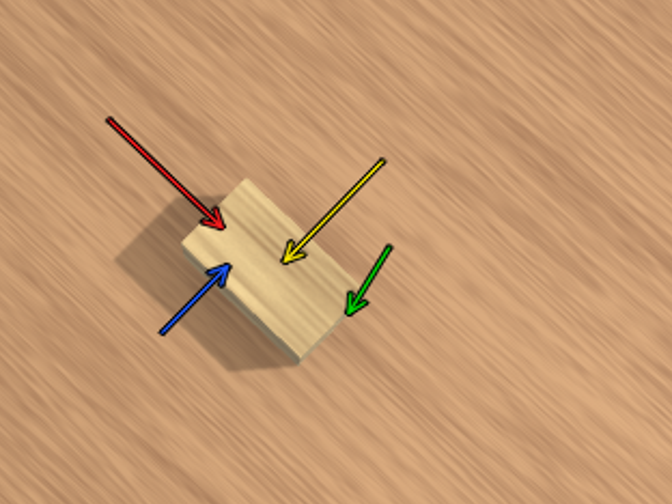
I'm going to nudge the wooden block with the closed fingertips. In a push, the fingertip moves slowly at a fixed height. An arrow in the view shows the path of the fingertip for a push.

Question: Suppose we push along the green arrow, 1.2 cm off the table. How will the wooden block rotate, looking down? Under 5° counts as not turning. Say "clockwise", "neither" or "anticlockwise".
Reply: clockwise
